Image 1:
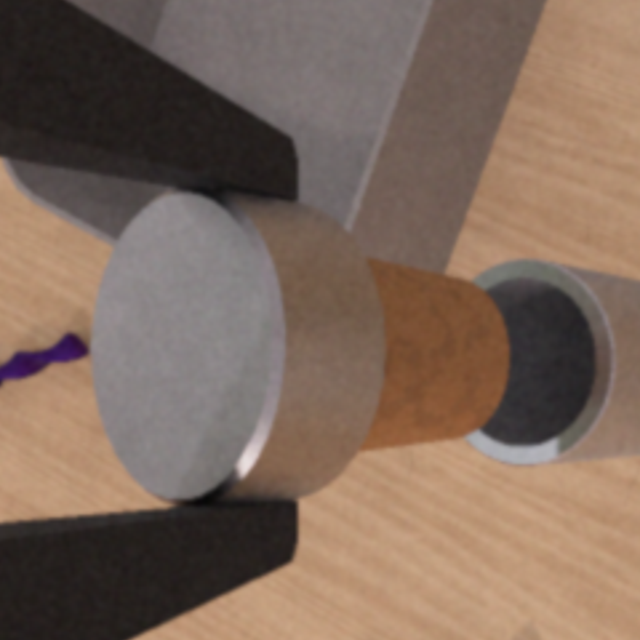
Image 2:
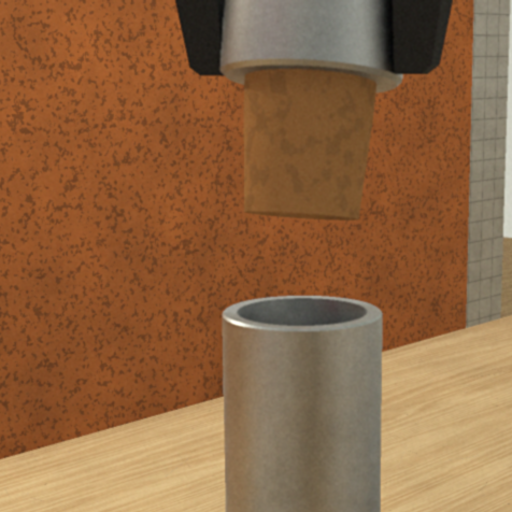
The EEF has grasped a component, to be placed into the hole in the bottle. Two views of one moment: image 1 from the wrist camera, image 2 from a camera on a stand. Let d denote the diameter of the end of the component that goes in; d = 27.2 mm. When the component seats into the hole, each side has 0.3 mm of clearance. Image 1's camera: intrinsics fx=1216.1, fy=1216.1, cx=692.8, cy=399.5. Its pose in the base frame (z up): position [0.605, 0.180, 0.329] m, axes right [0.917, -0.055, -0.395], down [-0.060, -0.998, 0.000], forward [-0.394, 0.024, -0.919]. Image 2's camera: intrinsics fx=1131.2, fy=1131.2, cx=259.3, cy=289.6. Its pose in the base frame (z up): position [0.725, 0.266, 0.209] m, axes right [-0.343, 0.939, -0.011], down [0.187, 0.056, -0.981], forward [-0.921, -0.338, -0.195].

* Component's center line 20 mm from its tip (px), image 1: (341, 353)
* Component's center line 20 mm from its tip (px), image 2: (307, 120)
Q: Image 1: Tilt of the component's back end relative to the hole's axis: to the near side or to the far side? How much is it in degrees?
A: 11° to the far side
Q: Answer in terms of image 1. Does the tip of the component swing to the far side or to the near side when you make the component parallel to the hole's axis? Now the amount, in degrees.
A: 11° to the far side
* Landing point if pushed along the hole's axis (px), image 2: (301, 311)
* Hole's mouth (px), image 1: (521, 362)
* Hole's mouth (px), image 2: (301, 311)
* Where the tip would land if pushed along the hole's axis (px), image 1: (521, 362)
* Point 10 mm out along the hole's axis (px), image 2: (301, 265)
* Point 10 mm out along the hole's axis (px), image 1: (487, 360)
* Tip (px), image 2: (301, 215)
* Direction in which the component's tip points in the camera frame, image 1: [0.56, 0.00, 0.83]
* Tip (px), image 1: (449, 358)
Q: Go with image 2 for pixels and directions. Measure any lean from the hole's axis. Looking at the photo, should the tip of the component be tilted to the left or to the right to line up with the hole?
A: To the right.
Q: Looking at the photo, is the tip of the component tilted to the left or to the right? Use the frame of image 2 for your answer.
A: To the left.
